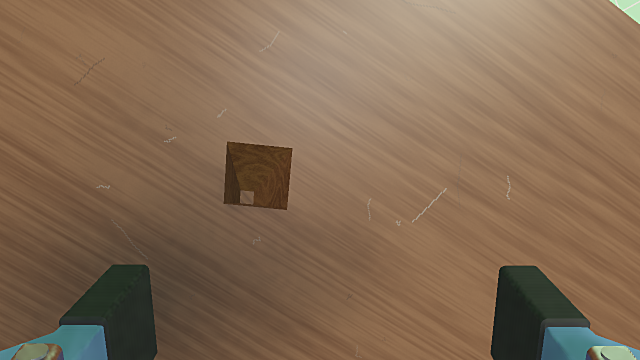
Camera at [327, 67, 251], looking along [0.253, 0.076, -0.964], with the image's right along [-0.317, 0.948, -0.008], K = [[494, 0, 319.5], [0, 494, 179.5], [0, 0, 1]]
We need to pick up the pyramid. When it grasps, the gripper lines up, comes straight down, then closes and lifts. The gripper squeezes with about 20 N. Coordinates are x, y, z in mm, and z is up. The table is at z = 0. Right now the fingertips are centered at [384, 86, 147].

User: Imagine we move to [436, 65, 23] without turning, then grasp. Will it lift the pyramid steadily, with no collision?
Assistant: No

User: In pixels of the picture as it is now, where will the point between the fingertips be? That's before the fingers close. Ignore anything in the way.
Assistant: [250, 258]

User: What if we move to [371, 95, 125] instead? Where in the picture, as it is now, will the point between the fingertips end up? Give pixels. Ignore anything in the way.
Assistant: [370, 237]

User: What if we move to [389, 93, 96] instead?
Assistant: [336, 251]
